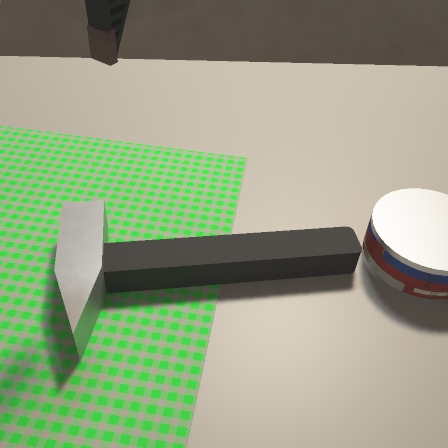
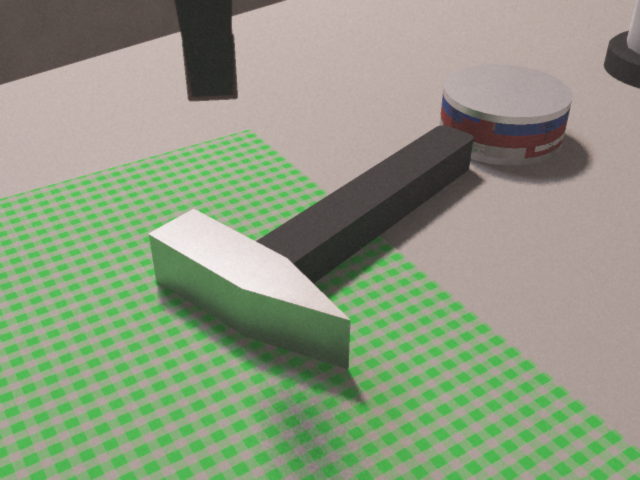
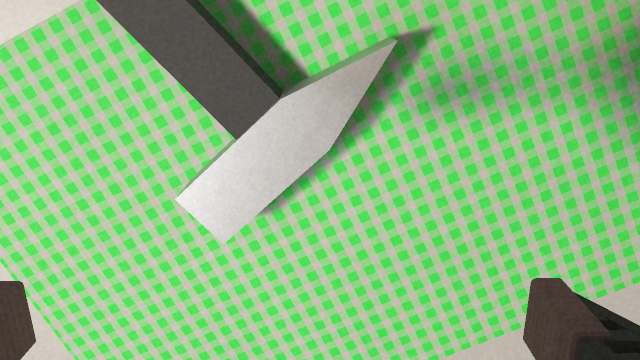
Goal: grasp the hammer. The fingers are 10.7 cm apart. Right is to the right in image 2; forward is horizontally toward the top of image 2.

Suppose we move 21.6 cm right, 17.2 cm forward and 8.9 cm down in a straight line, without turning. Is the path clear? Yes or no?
Yes
